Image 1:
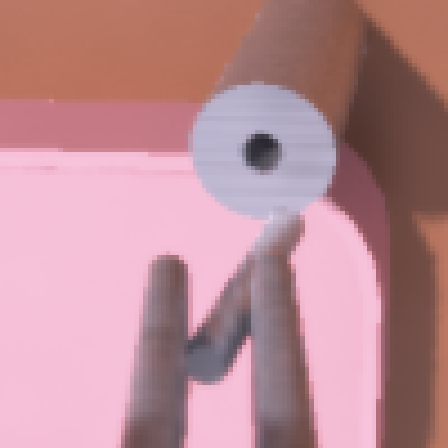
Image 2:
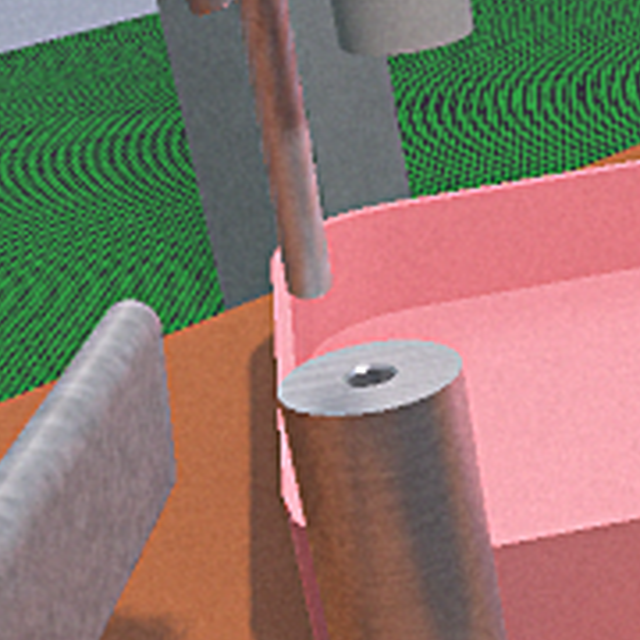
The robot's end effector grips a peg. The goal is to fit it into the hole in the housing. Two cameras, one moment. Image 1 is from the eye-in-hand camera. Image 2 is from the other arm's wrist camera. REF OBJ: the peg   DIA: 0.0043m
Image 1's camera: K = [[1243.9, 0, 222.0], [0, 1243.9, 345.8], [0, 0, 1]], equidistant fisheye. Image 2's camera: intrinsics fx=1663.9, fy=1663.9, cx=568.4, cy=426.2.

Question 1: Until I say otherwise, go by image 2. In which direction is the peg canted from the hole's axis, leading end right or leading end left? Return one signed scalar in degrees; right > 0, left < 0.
-1.6
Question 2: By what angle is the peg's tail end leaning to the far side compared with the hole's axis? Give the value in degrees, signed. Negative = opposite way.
-8.4
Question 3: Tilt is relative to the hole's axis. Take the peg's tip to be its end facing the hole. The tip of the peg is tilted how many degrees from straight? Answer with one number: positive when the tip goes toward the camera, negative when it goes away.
-8.4°
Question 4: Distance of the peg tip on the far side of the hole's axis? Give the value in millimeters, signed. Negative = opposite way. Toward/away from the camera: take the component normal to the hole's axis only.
5.6
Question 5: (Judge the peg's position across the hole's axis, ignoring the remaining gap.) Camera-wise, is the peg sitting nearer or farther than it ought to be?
farther
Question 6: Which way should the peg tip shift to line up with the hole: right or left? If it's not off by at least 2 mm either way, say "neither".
right
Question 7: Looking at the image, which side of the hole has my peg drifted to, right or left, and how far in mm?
Left, 3.9 mm
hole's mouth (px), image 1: [261, 153]
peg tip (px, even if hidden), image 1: [287, 224]
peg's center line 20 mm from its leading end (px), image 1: [252, 283]
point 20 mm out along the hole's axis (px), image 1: [230, 227]
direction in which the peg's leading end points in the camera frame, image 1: [0.22, -0.38, 0.90]
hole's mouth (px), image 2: [369, 375]
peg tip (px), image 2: [310, 291]
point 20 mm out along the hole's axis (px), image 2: [330, 166]
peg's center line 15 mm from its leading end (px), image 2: [285, 141]
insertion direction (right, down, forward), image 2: [0.12, 0.90, 0.41]
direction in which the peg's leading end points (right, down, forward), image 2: [0.07, 0.84, 0.54]
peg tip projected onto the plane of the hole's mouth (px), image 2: [324, 362]
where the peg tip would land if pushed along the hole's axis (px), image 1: [296, 197]
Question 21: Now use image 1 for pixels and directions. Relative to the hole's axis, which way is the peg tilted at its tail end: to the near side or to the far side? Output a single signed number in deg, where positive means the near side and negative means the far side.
7.4
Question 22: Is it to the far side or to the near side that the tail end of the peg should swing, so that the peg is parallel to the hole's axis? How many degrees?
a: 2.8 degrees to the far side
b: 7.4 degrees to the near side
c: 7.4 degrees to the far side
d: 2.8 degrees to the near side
c
